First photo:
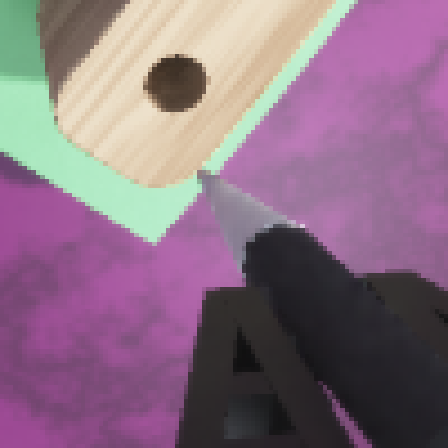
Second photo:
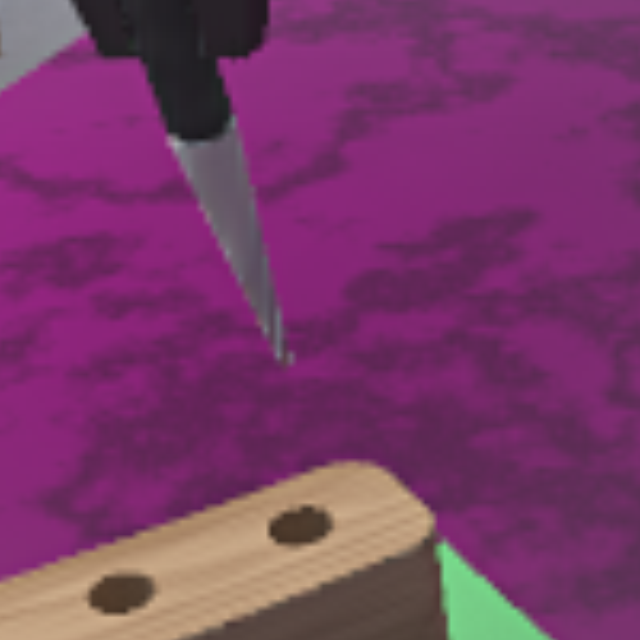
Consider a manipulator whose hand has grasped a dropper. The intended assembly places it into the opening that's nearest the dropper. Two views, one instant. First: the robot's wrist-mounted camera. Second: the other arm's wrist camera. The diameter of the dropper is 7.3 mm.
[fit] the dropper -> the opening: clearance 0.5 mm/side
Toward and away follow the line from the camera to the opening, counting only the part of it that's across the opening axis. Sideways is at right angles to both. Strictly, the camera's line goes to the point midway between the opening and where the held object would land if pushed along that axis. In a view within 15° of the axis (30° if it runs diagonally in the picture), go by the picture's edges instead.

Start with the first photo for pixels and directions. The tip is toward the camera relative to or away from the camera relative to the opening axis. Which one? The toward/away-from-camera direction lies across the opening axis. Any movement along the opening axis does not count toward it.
Away
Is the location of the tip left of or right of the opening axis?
Left
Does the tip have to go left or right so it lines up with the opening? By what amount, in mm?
Right, 1.1 mm
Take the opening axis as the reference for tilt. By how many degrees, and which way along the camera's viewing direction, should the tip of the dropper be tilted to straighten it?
11° toward the camera
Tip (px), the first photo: x=202, y=174
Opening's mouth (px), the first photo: x=176, y=84
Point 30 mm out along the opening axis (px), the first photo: x=218, y=189
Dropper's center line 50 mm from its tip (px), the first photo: x=334, y=321
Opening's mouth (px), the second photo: x=301, y=526
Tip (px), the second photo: x=285, y=363
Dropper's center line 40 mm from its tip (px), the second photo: x=183, y=73
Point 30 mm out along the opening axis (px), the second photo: x=265, y=312
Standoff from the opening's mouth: 22.2 mm
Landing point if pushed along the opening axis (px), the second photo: x=311, y=517
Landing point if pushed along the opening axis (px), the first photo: x=172, y=98
